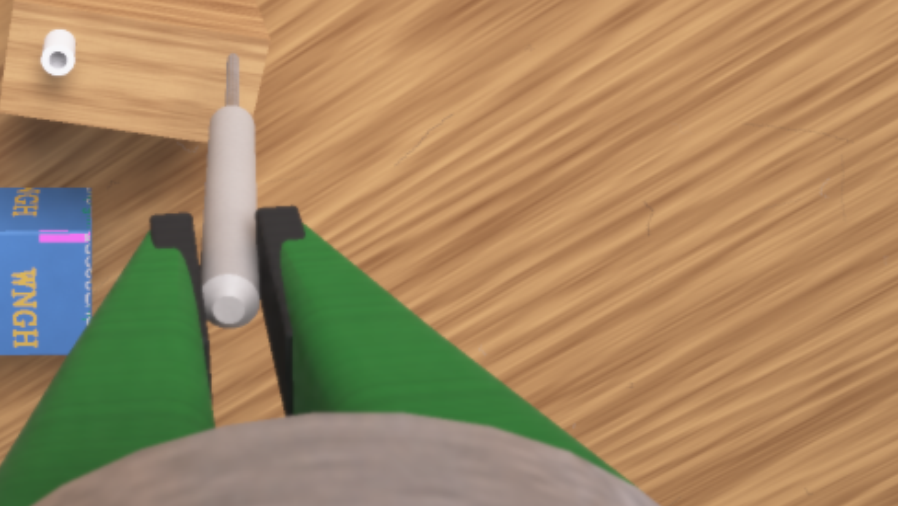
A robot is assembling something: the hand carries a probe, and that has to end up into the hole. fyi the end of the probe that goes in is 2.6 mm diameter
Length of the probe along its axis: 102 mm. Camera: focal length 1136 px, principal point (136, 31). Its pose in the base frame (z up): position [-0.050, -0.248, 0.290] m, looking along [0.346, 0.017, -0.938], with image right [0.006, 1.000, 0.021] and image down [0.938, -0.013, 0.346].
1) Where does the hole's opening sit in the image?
(58, 60)
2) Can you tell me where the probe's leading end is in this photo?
(233, 53)
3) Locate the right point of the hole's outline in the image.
(67, 59)
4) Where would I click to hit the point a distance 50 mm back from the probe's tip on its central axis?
(231, 147)
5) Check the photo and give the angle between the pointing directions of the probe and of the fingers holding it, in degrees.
7 degrees
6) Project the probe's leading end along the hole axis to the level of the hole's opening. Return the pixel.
(232, 50)
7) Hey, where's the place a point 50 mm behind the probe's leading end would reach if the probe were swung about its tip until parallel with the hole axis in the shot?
(262, 158)
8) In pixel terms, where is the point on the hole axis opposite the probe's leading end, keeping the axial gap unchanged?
(57, 62)
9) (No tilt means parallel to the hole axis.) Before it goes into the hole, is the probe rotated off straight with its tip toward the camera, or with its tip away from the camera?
It's rotated with its tip away from the camera.
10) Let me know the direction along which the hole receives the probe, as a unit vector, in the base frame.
[0.00, 0.00, -1.00]
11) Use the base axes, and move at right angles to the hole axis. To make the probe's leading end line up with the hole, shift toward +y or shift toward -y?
-y
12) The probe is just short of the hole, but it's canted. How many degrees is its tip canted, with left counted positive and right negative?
-6°
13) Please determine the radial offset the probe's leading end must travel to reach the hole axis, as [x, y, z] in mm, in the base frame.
[1.6, -37.9, 0.0]
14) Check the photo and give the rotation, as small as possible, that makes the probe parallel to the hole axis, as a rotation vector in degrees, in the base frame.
[-6, 2, 0]
